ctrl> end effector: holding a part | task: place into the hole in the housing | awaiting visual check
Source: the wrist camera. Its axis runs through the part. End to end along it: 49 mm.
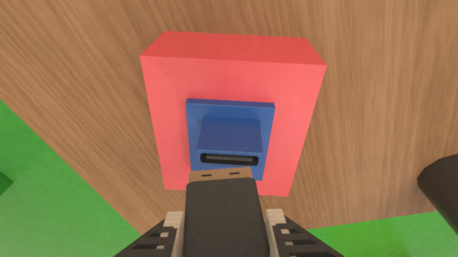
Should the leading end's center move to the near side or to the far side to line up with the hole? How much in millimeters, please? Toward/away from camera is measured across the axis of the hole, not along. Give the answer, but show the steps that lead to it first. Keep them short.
Leading end at (220, 172), hole at (229, 159)
Gap along the axis ≈ 10.1 mm
Pushed straight in, it lands at (221, 160)
Its miss has a component of 1.2 px to the far side
Scale that way ≈ 1.23 px/mm
Offset = 1.2 / 1.23 = 1.0 mm
=> 1.0 mm to the near side

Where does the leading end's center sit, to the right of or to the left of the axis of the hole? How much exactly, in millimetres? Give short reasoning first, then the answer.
Leading end at (220, 172), hole at (229, 159)
Gap along the axis ≈ 10.1 mm
Pushed straight in, it lands at (221, 160)
Its miss has a component of 7.6 px left
Scale that way ≈ 1.69 px/mm
Offset = 7.6 / 1.69 = 4.5 mm
=> 4.5 mm left

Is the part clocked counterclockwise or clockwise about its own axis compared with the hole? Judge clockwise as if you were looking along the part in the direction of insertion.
Counterclockwise

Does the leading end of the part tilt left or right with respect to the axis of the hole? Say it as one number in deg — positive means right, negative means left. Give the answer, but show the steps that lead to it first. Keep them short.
Leading end at (220, 172)
30 mm back along its center line: (224, 224)
If it were straight, that would be at (215, 221)
The difference has a component of 9.1 px right
At about 2.18 px/mm, that's 9.1 / 2.18 = 4.2 mm
Its tail end leans asin(4.2 / 30) = 8° that way, so its leading end points left
=> -8

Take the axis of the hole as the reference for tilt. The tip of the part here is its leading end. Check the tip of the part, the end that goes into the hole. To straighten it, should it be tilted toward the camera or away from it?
Away from it

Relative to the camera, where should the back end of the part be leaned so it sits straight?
Toward the camera

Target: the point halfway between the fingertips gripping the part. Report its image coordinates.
(225, 222)

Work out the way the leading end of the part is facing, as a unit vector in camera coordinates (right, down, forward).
[-0.09, -0.66, 0.75]

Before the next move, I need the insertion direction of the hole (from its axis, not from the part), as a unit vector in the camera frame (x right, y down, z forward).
[0.05, -0.59, 0.80]

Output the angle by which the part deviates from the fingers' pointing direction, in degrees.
17

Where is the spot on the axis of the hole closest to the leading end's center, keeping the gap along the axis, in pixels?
(228, 172)

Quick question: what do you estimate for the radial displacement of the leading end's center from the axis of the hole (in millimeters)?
4.6
